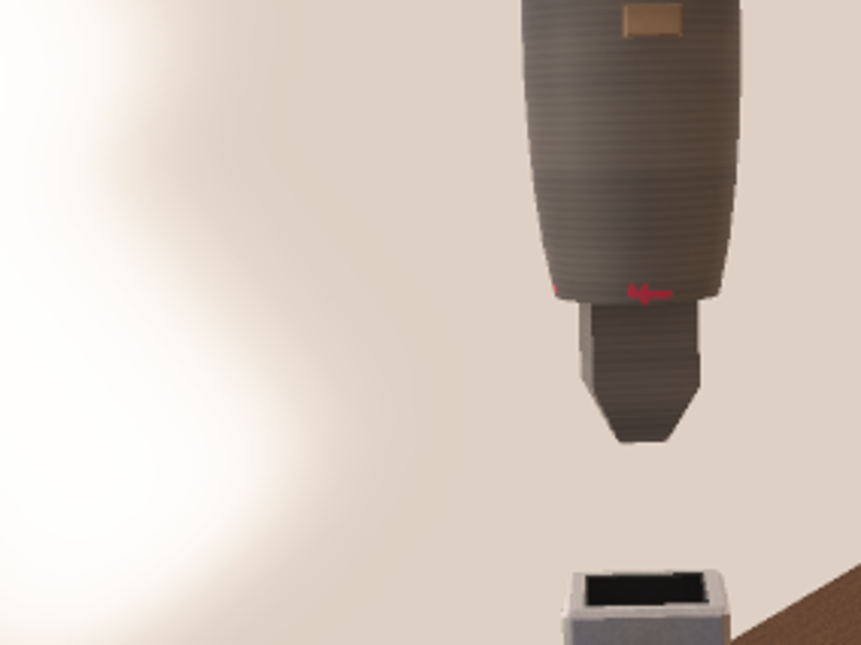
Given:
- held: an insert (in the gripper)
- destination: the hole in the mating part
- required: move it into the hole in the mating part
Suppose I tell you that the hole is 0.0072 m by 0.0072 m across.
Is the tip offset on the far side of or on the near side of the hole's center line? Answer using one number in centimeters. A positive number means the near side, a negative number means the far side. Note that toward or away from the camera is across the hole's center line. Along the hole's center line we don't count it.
-0.42
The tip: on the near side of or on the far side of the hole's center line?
Far side
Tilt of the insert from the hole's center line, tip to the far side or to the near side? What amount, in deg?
0 degrees
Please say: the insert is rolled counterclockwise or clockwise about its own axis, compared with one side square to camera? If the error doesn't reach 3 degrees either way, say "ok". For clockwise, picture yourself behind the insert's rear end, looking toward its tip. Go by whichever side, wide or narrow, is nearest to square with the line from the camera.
Counterclockwise
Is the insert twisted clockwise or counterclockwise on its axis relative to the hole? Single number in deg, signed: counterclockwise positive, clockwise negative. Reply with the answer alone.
8
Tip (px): (640, 438)
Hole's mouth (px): (645, 589)
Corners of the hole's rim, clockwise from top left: (588, 575), (701, 573), (706, 603), (586, 606)
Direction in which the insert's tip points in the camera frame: [0.02, 0.97, 0.26]
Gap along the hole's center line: 0.86 cm
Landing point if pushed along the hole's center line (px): (643, 572)
